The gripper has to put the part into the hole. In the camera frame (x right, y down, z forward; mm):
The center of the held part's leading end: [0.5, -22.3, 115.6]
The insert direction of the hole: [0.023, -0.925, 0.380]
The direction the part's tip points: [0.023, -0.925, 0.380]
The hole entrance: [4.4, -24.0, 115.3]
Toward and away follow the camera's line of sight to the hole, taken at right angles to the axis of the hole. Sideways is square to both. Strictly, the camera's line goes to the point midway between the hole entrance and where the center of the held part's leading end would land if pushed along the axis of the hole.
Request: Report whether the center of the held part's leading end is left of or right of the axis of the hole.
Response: left
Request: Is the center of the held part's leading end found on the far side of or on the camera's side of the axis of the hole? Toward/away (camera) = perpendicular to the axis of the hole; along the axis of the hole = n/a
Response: far side
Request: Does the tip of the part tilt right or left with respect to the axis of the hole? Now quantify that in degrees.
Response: 0.0 degrees
